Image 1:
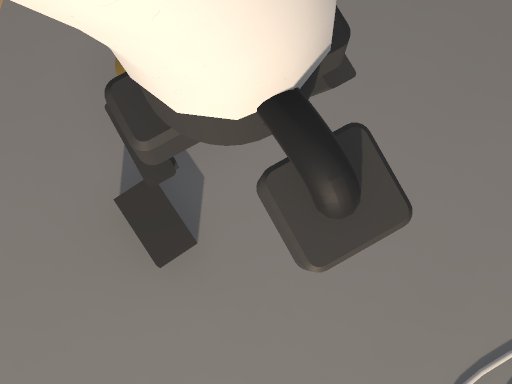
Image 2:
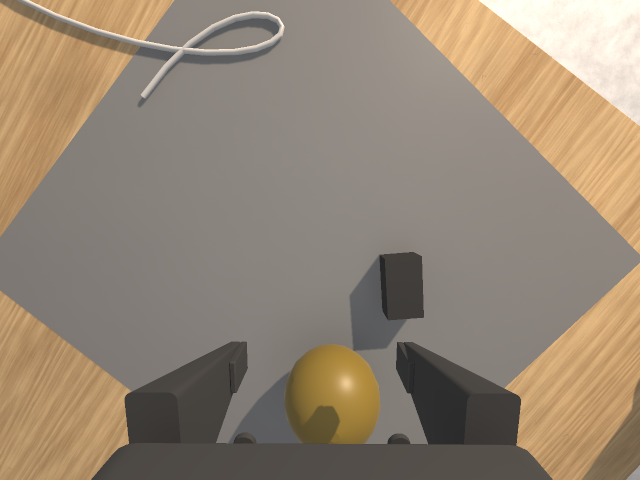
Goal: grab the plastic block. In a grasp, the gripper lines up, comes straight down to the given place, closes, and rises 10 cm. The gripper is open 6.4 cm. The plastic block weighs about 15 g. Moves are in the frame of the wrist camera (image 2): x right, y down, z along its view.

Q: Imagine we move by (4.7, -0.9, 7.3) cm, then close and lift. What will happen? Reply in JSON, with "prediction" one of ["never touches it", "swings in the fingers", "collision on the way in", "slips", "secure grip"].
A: {"prediction": "secure grip"}

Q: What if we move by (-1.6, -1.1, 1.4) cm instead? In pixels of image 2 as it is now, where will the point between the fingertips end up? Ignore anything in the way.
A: (289, 318)

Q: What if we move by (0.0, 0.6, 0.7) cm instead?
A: (321, 361)

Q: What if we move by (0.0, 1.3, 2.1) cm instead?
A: (321, 362)

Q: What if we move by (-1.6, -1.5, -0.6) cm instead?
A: (283, 324)

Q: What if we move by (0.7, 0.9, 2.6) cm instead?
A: (335, 350)

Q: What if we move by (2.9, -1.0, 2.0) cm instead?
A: (377, 317)

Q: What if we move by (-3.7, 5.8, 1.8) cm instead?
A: (247, 454)
